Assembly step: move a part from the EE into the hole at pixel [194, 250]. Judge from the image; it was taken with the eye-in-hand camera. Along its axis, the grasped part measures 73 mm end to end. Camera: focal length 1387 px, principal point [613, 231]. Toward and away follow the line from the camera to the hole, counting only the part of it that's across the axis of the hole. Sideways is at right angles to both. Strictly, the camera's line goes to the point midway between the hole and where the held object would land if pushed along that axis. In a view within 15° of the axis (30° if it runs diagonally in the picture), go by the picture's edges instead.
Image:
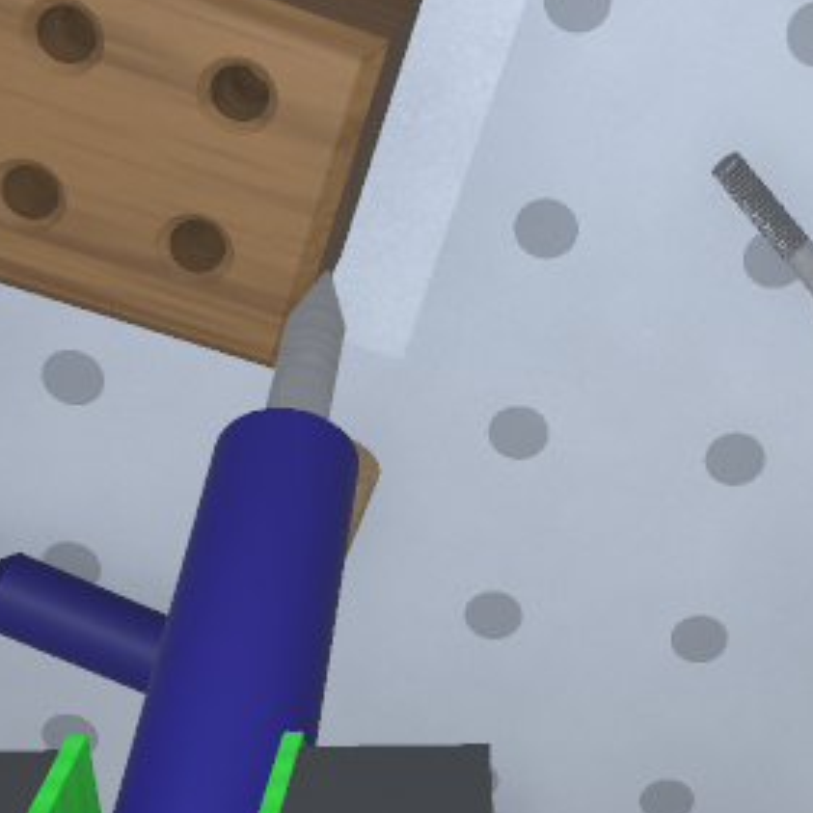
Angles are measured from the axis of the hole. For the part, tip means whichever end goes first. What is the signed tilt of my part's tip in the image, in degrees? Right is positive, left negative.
-9.5°

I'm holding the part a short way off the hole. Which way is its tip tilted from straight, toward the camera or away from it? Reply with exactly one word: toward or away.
toward

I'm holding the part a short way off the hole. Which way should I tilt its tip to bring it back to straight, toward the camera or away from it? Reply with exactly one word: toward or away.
away

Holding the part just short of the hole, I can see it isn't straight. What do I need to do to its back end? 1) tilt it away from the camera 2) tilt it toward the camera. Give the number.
2

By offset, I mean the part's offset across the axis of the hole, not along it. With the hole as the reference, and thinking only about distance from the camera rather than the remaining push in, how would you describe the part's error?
Closer to the camera than the target

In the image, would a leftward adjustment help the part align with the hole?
Yes
